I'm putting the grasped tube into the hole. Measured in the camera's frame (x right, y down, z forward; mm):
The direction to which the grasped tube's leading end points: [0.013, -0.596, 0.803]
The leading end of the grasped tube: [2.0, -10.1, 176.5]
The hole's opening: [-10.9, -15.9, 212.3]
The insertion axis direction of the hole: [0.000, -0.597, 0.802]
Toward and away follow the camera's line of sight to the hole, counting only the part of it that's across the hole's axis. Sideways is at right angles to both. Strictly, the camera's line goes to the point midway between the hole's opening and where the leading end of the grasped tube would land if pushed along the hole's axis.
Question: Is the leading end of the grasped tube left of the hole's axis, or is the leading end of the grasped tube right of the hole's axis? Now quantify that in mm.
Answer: 12.2 mm right
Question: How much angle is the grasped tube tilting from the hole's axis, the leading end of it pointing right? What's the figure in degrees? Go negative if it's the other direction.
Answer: 1
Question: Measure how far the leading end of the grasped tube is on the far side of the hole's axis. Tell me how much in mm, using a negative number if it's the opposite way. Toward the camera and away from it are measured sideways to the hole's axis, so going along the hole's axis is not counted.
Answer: -17.3
